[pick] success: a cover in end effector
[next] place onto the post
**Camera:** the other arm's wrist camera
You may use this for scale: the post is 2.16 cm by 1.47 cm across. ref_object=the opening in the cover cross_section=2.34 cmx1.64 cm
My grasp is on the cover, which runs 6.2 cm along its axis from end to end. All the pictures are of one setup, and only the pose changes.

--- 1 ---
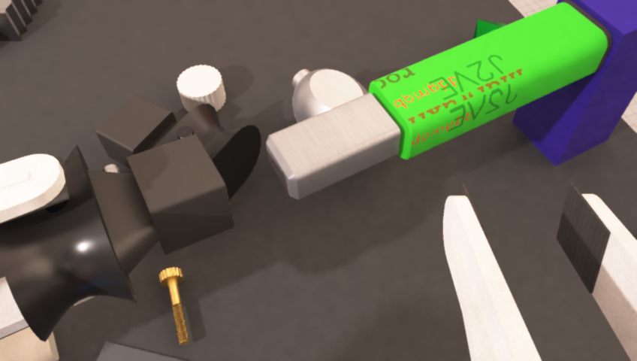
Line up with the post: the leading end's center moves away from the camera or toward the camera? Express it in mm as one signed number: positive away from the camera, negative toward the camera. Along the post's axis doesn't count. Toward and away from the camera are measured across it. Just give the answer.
1.5

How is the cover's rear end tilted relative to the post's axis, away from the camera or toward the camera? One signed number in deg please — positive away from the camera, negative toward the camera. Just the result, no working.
-4
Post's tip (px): (278, 169)
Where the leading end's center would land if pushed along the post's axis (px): (272, 155)

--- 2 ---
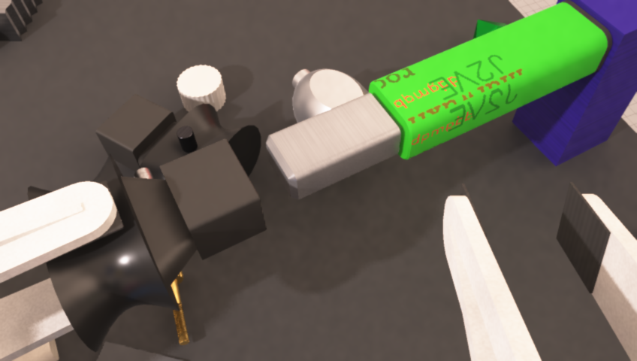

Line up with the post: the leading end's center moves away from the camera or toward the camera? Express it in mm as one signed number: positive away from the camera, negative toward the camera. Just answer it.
0.1

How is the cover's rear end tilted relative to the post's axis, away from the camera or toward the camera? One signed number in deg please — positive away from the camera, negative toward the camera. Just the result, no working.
0
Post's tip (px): (278, 169)
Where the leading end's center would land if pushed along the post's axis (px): (278, 170)

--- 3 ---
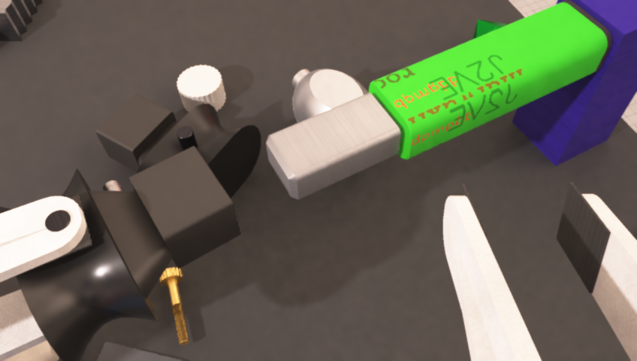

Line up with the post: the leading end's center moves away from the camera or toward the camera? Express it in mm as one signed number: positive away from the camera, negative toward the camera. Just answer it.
-2.5

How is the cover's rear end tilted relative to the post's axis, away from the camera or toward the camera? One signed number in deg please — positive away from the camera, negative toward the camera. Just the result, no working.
-4
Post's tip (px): (278, 169)
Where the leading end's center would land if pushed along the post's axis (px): (274, 165)

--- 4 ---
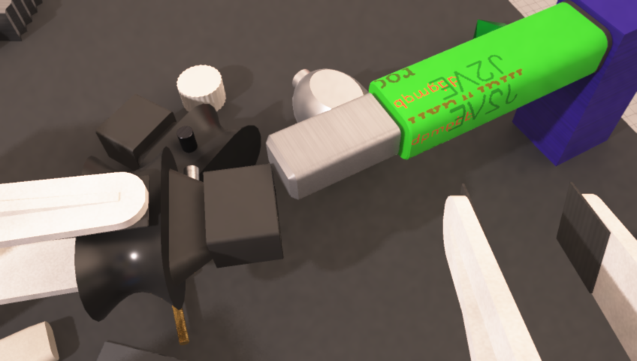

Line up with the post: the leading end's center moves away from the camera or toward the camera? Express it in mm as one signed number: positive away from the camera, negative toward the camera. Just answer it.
-5.0

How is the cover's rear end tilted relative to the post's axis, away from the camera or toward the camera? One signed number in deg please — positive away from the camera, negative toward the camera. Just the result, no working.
11
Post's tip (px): (278, 169)
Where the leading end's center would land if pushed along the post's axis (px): (291, 205)

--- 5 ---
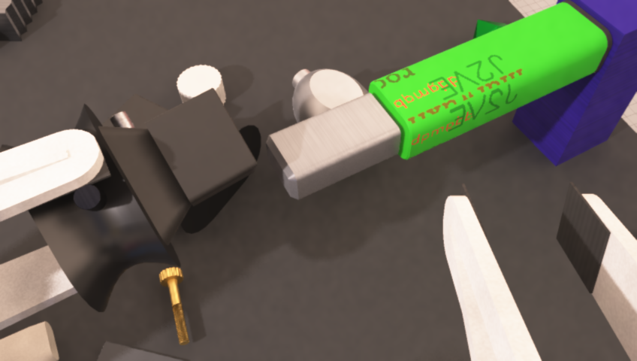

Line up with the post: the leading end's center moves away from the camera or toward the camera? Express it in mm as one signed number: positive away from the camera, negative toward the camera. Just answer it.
5.5

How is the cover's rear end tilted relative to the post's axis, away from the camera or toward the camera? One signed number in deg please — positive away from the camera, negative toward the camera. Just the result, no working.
2
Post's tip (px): (278, 169)
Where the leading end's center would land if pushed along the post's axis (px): (260, 121)

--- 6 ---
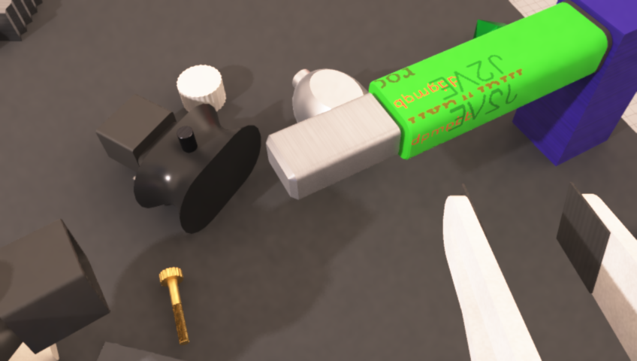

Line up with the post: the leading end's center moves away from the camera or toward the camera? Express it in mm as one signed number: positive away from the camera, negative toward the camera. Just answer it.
0.4

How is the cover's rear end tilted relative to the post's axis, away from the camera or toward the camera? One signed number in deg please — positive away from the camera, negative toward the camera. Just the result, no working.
-4
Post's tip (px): (278, 169)
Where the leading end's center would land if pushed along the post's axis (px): (281, 177)

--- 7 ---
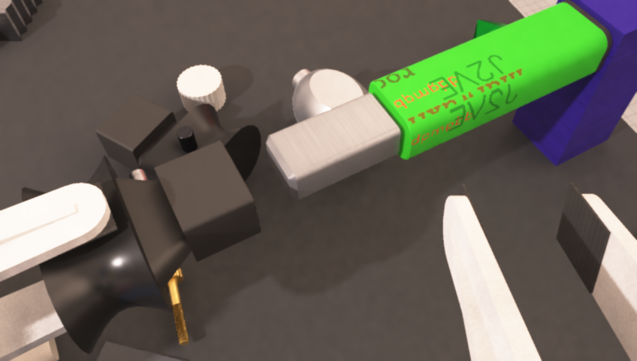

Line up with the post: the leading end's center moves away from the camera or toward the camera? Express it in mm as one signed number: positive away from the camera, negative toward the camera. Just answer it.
0.0

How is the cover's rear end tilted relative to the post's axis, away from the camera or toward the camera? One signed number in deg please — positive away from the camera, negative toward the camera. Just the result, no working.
0
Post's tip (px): (278, 169)
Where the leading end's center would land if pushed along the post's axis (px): (278, 169)

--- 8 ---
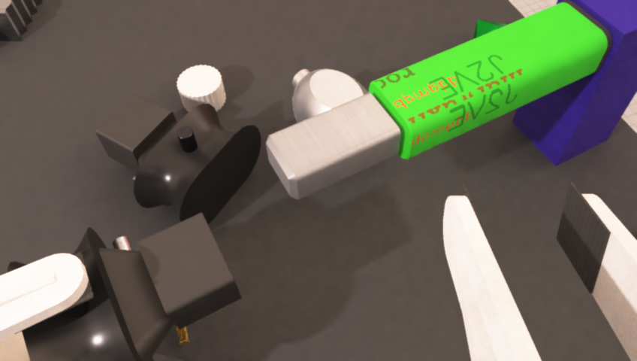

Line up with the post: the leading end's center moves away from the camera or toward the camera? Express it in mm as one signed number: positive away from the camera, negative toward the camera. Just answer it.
-10.8

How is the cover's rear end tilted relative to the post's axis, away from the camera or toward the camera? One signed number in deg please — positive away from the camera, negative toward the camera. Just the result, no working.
1
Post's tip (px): (278, 169)
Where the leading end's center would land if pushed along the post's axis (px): (295, 221)
